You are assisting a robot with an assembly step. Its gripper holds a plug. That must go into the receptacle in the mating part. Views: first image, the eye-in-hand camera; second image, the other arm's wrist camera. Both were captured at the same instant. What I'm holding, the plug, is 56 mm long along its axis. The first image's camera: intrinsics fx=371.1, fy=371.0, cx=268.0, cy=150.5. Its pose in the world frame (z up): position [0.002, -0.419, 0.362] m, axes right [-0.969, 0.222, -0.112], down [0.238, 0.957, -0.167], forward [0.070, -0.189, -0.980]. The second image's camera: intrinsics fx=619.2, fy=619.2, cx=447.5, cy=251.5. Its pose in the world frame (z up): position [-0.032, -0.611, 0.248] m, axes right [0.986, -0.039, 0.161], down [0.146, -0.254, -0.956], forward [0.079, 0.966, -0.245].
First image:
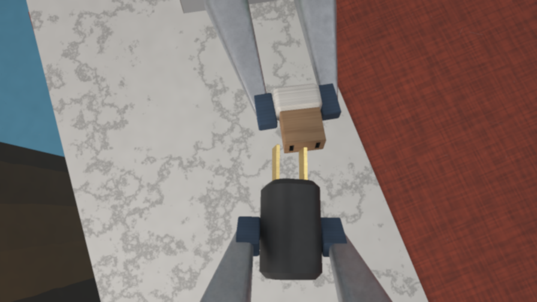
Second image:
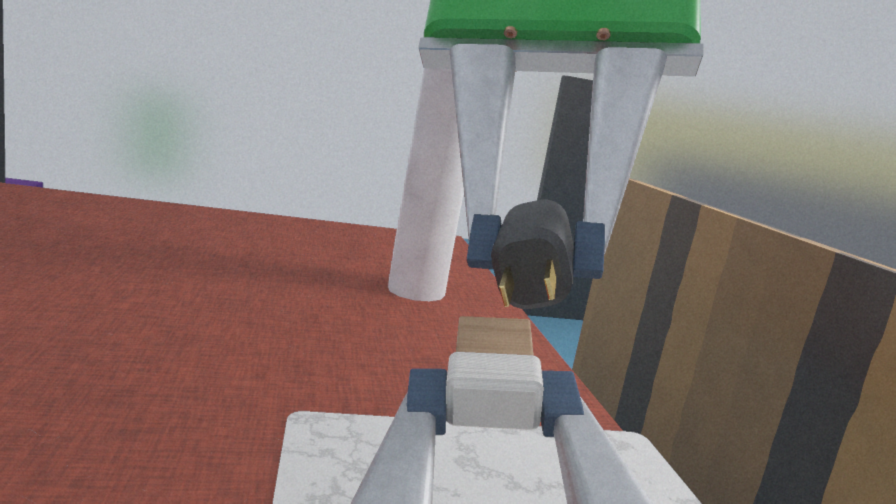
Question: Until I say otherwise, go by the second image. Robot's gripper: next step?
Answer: Tilt the plug's tail end 7.0 deg to the left and 6.8 deg toward the viewer, pivoting on its tip. Turn it 16.1 deg anticlockwise, as seen from its tail end. Move the plug 9.6 mm to the left and 10.8 mm away from the viewer. Then guide it straight in.
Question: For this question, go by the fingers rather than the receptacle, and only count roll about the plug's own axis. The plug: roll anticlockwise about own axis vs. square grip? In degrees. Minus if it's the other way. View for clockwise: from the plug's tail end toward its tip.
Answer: -15.8
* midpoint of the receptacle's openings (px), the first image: (304, 146)
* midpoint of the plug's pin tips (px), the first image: (289, 147)
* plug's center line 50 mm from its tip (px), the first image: (290, 264)
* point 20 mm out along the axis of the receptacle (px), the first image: (311, 186)
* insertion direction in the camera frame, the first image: [-0.12, -0.92, 0.38]
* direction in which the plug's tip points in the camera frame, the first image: [0.01, -0.96, 0.28]
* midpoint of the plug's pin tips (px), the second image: (526, 293)
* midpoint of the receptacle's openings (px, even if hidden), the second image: (493, 335)
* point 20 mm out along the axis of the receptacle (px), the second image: (493, 299)
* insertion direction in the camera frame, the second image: [-0.07, 0.43, -0.90]
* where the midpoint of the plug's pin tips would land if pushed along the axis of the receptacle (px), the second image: (527, 300)
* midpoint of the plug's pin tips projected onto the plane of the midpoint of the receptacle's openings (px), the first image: (288, 138)
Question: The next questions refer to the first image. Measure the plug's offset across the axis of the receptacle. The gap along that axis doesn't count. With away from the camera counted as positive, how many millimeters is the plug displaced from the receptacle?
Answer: -12.7 mm
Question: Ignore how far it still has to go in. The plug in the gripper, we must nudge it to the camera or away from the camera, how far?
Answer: Away from the camera, 12.7 mm.
